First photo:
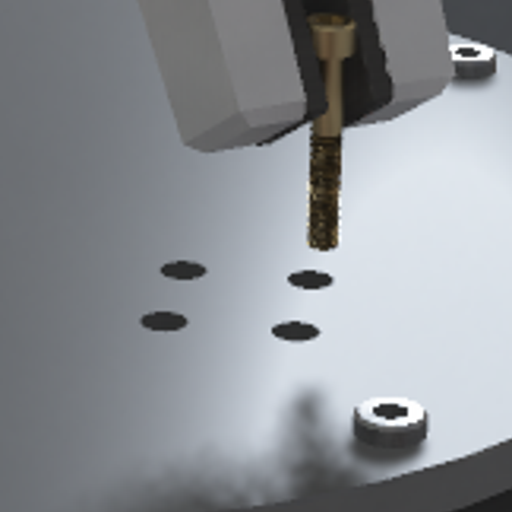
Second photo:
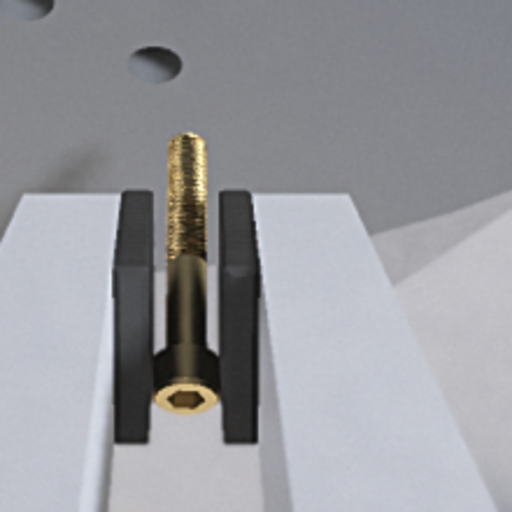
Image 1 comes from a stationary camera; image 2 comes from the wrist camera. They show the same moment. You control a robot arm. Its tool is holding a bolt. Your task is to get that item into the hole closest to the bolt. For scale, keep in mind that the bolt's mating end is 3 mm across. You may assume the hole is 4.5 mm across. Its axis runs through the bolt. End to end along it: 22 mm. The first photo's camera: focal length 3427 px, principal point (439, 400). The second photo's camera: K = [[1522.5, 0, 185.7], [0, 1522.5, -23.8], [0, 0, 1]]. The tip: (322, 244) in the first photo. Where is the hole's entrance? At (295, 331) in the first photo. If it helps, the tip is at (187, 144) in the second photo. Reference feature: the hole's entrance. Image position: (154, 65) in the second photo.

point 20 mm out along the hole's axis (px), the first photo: (302, 126)
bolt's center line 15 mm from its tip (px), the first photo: (327, 89)
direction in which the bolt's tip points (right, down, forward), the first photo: [-0.04, 0.90, 0.43]
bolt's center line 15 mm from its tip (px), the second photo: (186, 314)
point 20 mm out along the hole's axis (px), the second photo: (150, 277)
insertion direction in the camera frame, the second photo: [0.00, -0.71, 0.71]
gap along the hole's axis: 0.8 cm
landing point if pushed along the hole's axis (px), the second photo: (187, 64)
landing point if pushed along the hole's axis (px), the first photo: (319, 326)

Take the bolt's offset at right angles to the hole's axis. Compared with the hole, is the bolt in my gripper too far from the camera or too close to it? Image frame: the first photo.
It's too far from the camera.

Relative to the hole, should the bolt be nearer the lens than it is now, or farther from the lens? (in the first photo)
Nearer

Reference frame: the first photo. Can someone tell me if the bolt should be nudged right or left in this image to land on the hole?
It should be nudged left.

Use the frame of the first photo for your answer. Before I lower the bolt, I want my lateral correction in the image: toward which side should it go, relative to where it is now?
The left.
